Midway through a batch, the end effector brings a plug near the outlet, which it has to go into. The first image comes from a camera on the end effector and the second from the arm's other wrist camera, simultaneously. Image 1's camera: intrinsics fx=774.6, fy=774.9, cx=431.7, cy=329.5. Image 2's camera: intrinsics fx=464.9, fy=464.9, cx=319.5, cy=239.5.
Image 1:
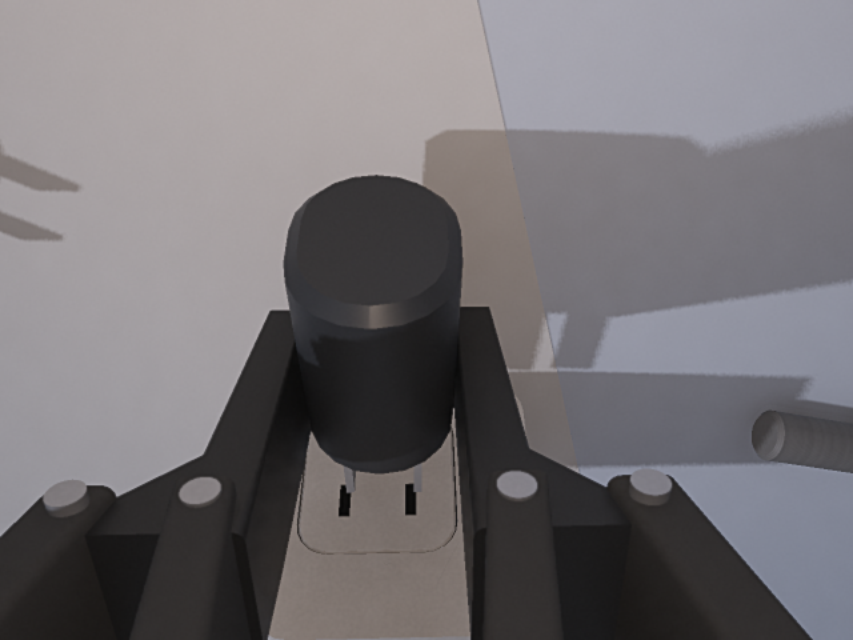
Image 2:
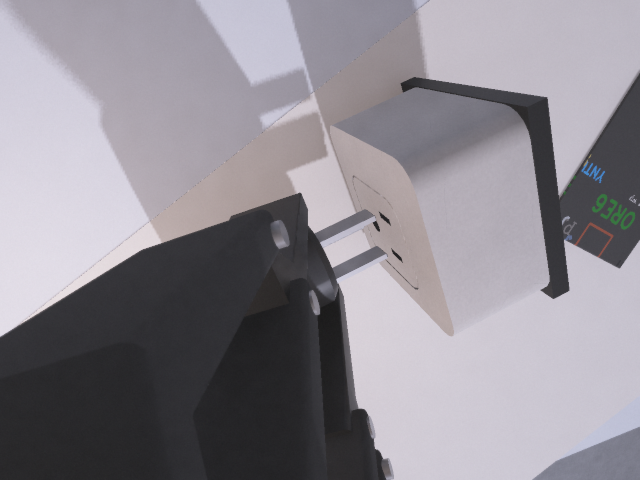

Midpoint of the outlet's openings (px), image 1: (378, 477)
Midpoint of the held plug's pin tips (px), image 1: (385, 455)
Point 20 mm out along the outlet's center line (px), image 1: (372, 415)
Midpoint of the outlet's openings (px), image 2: (383, 230)
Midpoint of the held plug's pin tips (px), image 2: (369, 227)
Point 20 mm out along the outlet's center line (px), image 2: (322, 260)
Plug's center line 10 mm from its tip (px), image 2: (339, 241)
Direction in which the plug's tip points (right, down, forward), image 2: [0.89, -0.43, 0.16]
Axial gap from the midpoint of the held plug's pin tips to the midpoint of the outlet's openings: 2.7 mm
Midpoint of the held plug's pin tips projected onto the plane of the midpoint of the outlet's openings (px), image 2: (377, 223)
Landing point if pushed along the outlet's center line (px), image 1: (385, 463)

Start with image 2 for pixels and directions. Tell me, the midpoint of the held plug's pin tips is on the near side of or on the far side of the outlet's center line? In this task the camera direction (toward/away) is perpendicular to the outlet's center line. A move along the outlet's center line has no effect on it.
Far side

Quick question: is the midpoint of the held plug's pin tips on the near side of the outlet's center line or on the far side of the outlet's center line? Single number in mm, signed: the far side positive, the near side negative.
2.1

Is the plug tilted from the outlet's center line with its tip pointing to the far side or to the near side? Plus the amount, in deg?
3° to the far side

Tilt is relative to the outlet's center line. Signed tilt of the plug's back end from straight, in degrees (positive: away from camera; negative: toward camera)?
-3°
